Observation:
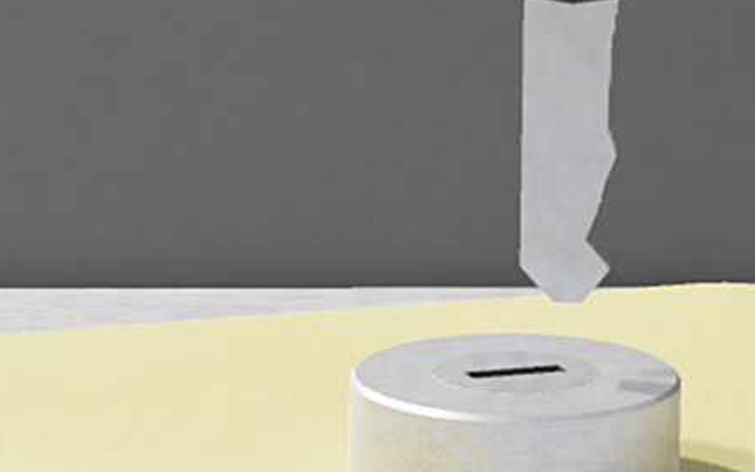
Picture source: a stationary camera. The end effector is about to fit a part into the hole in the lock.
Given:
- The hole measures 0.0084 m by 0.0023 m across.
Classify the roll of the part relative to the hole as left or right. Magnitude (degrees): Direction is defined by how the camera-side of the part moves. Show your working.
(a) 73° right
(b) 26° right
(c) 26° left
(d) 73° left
Across its tip, its midline runs from [554, 300] to [582, 301]
Matched to the hole, that would run from [554, 301] to [581, 299]
So it's rolled about 26° left
Answer: c

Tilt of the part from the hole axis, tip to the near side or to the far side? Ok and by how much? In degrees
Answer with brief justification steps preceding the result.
Tip at [568, 300]
20 mm back along its center line: [572, 61]
If it were straight, that would be at [572, 61]
The difference has a component of 0.0 px to the far side
At about 1.81 px/mm, that's 0.0 / 1.81 = 0.0 mm
Its back end leans asin(0.0 / 20) = 0° that way
Answer: 0°

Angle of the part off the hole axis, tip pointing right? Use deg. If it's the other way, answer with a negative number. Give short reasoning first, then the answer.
Tip at [568, 300]
20 mm back along its center line: [572, 61]
If it were straight, that would be at [572, 61]
The difference has a component of 0.0 px right
At about 12.26 px/mm, that's 0.0 / 12.26 = 0.0 mm
Its back end leans asin(0.0 / 20) = 0° that way
Answer: 0
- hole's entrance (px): [515, 372]
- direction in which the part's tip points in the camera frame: [-0.01, 0.99, 0.15]
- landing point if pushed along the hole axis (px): [566, 372]
